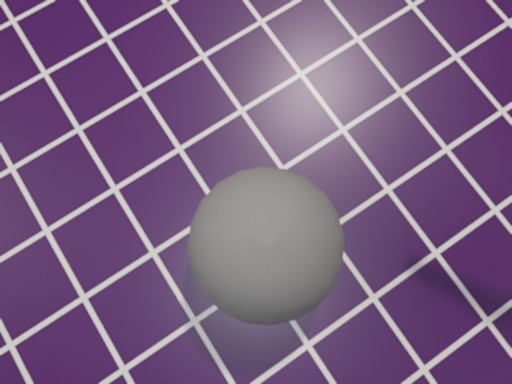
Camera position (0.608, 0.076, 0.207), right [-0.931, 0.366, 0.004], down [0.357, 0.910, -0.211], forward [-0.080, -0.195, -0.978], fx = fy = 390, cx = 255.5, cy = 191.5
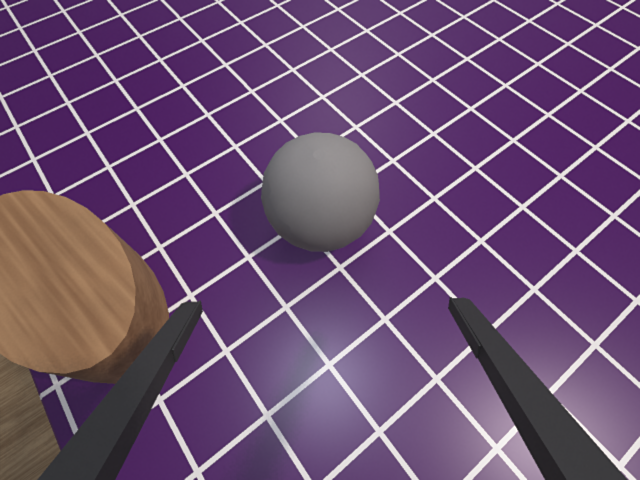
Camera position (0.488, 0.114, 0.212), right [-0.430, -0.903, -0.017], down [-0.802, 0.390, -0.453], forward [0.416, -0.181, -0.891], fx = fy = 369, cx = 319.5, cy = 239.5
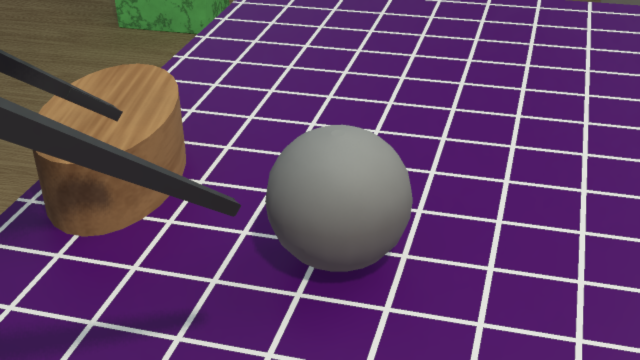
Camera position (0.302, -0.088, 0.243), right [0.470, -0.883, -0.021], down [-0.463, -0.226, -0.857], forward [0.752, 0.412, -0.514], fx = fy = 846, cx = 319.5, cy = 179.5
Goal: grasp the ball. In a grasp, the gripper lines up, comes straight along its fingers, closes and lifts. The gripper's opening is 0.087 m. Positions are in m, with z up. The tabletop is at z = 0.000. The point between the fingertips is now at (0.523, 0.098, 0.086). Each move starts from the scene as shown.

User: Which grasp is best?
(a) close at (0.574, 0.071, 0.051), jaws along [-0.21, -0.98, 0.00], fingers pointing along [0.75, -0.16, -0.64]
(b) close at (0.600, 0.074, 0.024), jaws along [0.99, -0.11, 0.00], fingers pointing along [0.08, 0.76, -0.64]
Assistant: (b)
